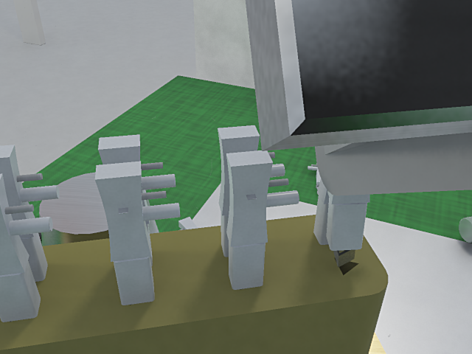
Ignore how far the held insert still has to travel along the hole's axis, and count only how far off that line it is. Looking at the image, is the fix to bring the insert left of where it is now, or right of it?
The fix is to bring it right.
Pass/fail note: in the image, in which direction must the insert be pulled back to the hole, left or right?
Right
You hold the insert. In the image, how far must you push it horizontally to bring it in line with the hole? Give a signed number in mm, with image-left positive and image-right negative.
-1.3 mm
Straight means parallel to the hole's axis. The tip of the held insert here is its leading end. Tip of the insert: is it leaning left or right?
Right.
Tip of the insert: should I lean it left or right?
Left.
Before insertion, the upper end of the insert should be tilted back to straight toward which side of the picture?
Right
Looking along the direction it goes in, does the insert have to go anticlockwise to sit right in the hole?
Yes
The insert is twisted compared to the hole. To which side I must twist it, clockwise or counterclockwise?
Counterclockwise
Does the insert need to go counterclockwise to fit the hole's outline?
Yes
